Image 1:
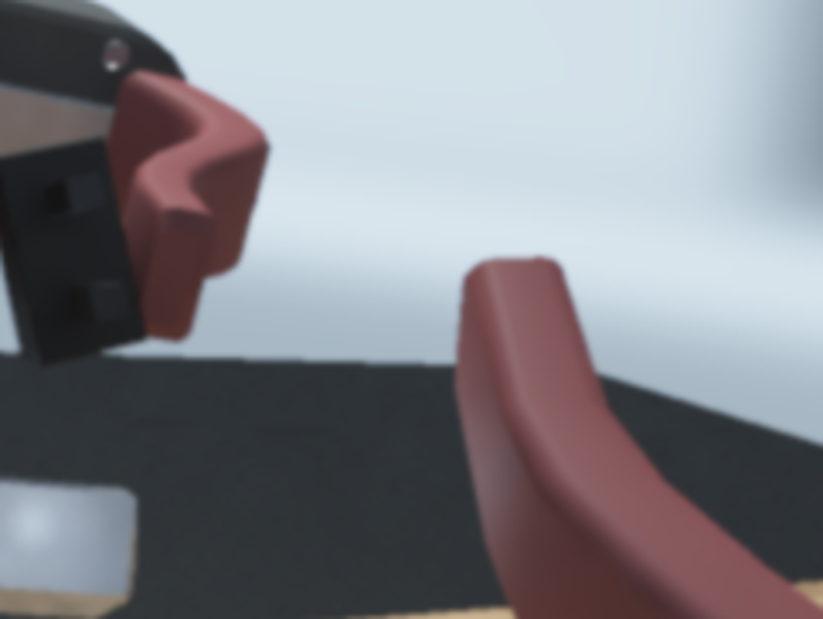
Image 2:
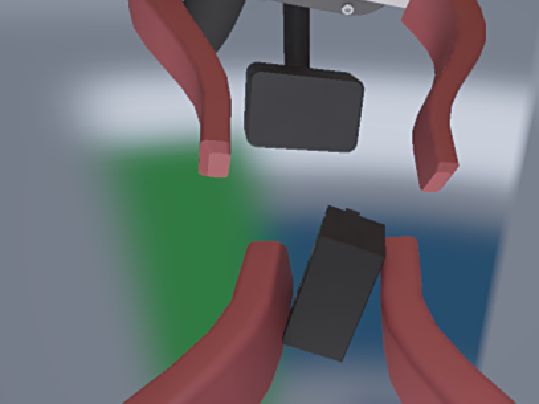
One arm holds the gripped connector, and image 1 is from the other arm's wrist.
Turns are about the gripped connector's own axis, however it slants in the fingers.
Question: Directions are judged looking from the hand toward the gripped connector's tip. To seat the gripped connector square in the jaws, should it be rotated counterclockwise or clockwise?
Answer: Counterclockwise
